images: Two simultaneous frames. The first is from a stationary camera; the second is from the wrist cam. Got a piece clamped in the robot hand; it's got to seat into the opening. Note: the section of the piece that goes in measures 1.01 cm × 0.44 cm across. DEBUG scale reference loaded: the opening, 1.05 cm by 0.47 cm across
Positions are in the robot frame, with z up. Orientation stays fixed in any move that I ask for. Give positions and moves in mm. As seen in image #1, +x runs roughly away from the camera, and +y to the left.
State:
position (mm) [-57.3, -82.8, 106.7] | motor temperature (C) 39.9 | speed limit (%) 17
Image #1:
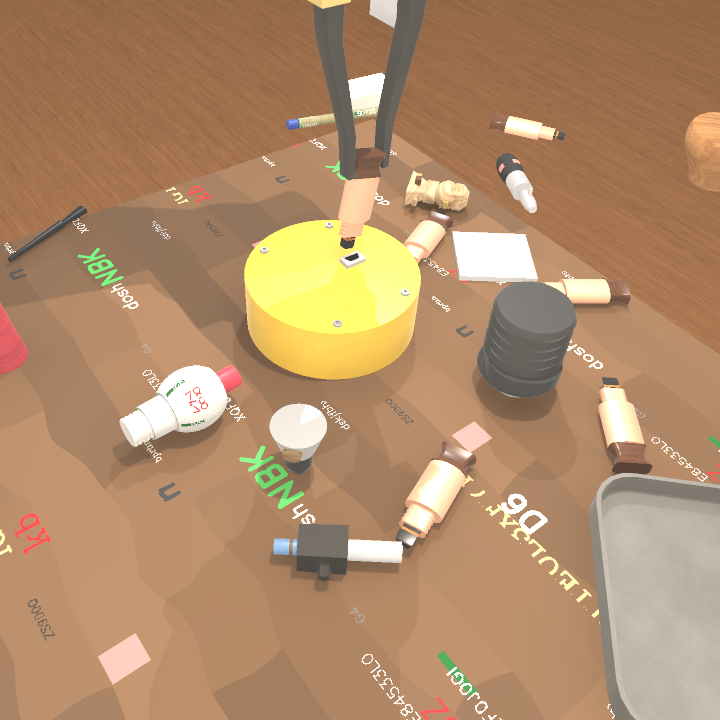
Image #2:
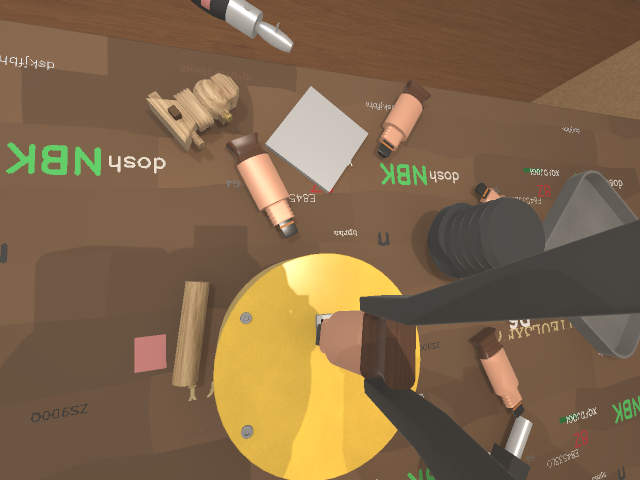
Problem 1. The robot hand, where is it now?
[-57.3, -82.8, 106.7]

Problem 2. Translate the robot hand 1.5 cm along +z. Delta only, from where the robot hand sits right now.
[0.0, 0.0, 15.0]
